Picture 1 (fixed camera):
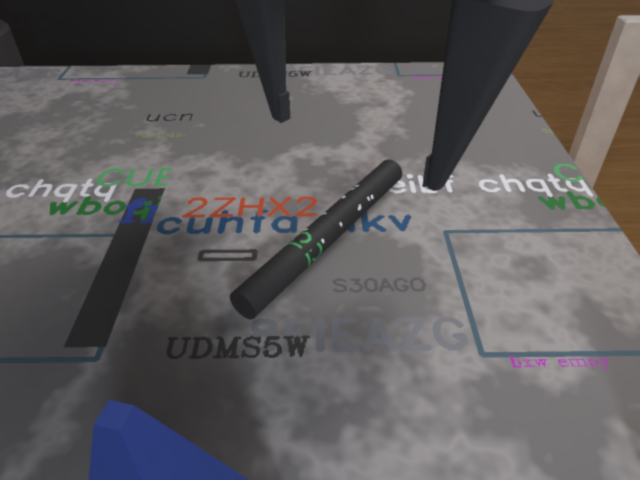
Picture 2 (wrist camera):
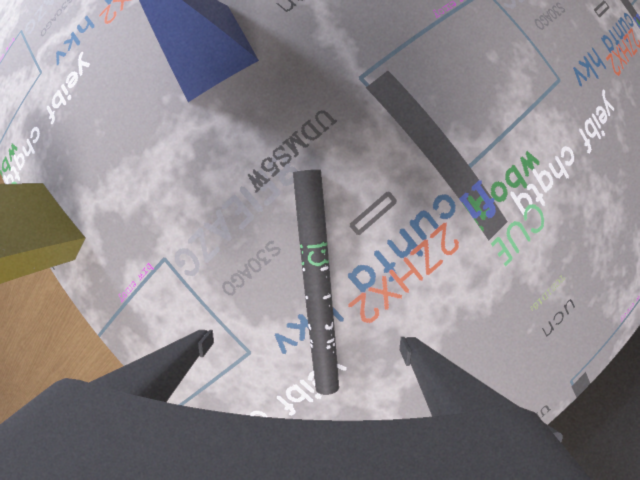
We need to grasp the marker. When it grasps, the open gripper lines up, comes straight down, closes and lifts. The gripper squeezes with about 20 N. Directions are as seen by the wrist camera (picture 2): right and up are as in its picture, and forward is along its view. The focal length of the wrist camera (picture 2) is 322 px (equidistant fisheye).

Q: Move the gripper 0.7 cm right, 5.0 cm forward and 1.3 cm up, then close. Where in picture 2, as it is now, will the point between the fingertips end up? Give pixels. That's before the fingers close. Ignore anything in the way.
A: (319, 297)

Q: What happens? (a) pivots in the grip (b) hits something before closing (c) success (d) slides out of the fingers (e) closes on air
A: c

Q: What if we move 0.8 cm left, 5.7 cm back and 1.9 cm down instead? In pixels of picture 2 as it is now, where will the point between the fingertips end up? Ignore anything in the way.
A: (274, 446)
